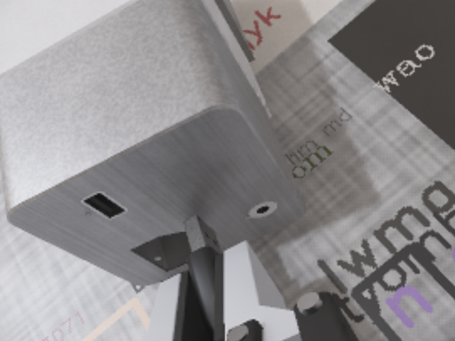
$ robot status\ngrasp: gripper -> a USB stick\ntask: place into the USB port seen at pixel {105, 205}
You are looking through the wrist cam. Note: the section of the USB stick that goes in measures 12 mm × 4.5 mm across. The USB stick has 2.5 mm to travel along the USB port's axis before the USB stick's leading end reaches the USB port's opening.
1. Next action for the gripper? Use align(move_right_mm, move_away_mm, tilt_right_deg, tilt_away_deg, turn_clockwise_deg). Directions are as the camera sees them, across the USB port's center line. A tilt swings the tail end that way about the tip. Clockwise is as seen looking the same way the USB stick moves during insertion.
align(-22.8, -19.8, 1, 7, 2)
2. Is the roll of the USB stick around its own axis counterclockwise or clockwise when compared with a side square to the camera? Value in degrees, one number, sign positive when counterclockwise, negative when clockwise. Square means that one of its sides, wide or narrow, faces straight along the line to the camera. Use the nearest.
19
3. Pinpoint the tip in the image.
[199, 226]
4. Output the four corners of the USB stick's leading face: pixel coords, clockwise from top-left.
[182, 221], [196, 213], [215, 231], [202, 238]
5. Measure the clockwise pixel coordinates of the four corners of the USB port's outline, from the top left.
[82, 200], [99, 192], [126, 210], [109, 218]
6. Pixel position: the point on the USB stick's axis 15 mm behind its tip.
[212, 270]
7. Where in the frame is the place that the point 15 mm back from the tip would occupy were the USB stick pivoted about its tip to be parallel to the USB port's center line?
[213, 273]
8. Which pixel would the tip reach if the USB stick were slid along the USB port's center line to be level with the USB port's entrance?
[197, 219]
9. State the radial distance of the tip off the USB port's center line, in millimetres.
30.2 mm
